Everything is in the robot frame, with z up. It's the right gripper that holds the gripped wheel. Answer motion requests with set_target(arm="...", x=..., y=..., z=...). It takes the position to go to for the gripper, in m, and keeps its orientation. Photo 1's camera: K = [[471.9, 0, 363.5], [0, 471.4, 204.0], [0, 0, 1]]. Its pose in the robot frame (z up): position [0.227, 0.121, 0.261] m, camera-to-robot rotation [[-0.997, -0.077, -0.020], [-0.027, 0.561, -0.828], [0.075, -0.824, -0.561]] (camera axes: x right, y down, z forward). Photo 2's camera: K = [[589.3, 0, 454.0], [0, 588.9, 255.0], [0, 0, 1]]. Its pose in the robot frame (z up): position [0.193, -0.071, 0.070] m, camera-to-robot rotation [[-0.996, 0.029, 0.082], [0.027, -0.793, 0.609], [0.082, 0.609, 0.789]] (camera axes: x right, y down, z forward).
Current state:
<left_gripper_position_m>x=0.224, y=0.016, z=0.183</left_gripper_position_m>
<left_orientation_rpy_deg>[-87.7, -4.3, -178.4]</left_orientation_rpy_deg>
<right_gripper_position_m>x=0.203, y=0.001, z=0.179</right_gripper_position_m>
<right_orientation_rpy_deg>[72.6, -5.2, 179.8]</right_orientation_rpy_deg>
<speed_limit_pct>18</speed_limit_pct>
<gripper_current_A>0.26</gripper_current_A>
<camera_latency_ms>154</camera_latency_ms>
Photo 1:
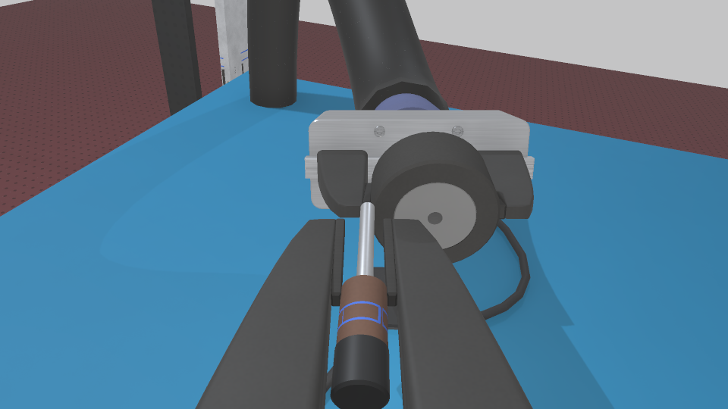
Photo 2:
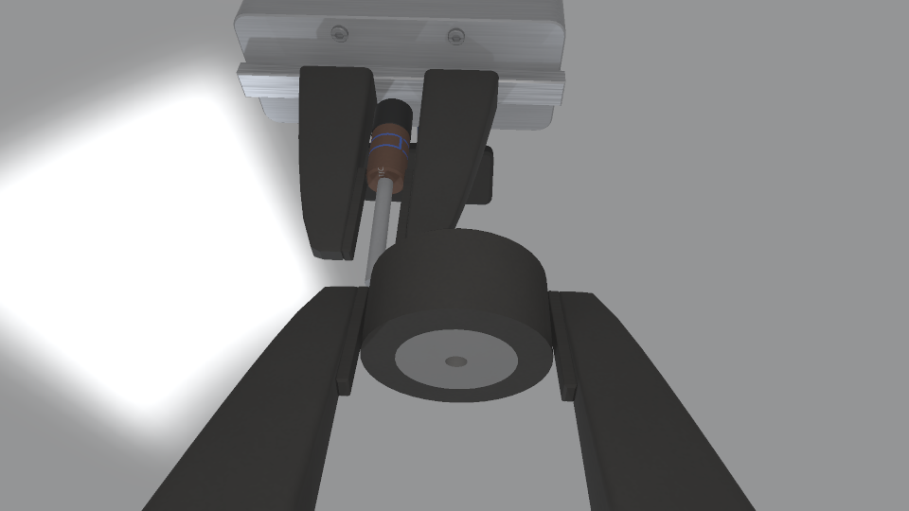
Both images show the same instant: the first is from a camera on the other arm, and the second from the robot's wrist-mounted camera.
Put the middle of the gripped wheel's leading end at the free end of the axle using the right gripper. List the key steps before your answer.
Now at x=0.203, y=0.001, z=0.179
Move by x=0.021, y=0.004, z=0.004
x: 0.203 + 0.021 = 0.224
y: 0.001 + 0.004 = 0.005
z: 0.179 + 0.004 = 0.183
=> set_target(arm="right", x=0.224, y=0.005, z=0.183)

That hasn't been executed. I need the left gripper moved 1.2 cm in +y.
set_target(arm="left", x=0.224, y=0.028, z=0.183)
